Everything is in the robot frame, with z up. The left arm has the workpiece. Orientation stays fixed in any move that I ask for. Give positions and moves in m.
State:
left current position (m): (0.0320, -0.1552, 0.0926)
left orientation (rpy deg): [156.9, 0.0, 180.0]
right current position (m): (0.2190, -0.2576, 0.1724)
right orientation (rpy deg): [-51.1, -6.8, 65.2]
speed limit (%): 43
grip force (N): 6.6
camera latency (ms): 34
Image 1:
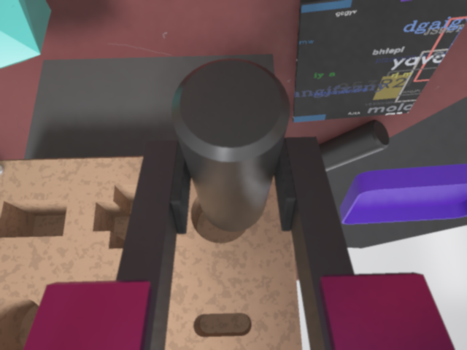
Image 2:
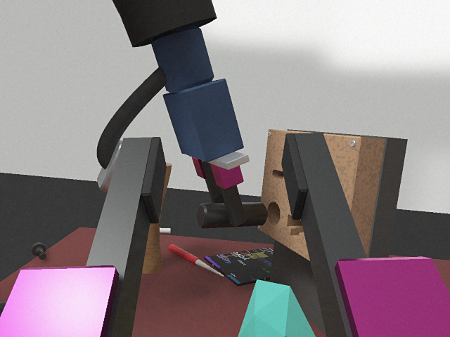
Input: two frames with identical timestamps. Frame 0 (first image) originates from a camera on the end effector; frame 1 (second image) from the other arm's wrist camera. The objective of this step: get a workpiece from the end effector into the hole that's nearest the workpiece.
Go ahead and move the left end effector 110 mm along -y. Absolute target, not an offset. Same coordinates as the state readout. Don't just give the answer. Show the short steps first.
Now at (0.0320, -0.1552, 0.0926)
Move by (0.0000, -0.1100, 0.0000)
x: 0.0320 + 0.0000 = 0.0320
y: -0.1552 - 0.1100 = -0.2652
z: 0.0926 + 0.0000 = 0.0926
Answer: (0.0320, -0.2652, 0.0926)
